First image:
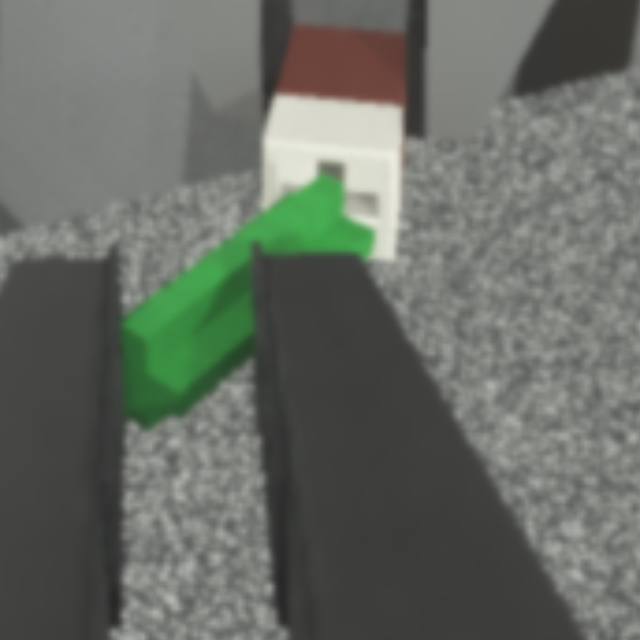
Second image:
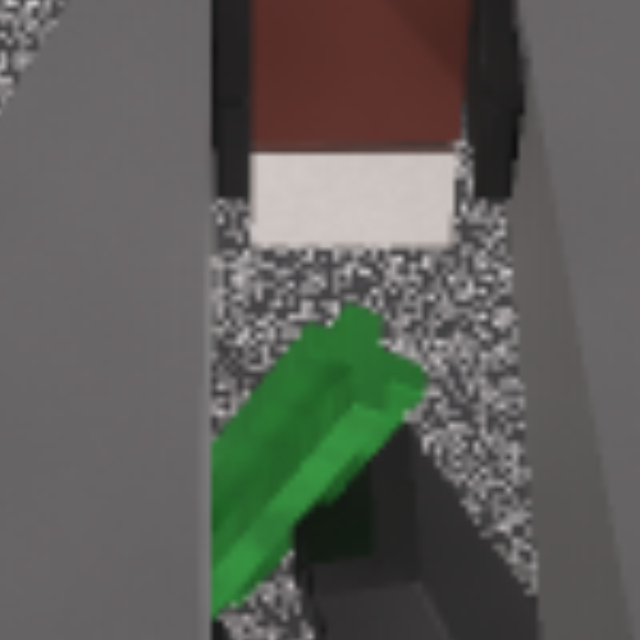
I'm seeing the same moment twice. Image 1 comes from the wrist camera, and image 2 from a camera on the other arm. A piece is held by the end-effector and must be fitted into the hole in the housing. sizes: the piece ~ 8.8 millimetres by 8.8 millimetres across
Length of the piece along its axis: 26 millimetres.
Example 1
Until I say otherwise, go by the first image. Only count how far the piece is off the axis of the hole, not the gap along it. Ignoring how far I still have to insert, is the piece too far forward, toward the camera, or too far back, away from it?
It's too far forward.
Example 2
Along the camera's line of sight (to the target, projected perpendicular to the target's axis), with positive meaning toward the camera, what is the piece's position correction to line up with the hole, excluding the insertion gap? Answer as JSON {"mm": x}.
{"mm": -6.1}
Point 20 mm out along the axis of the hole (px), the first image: (302, 345)
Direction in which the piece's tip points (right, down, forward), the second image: [0.48, -0.71, -0.51]
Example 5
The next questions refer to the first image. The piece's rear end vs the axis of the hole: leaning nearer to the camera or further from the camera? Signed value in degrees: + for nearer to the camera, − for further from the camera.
-3
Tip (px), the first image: (332, 221)
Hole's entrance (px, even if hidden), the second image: (347, 180)
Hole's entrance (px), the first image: (328, 203)
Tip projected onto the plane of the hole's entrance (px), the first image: (344, 152)
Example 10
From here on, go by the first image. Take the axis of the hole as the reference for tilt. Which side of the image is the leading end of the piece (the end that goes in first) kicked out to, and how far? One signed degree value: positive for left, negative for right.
-28°
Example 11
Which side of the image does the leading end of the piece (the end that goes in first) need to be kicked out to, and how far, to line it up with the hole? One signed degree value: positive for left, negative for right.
28°
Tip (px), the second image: (367, 357)
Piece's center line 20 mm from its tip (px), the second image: (225, 528)
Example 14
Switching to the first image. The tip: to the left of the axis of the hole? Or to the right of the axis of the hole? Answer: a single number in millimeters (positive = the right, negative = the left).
0.6
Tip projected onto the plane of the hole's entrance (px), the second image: (373, 245)
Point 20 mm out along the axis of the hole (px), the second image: (339, 383)
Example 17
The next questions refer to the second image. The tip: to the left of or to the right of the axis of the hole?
Right
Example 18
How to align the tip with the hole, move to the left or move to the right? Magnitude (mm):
Left, 1.9 mm
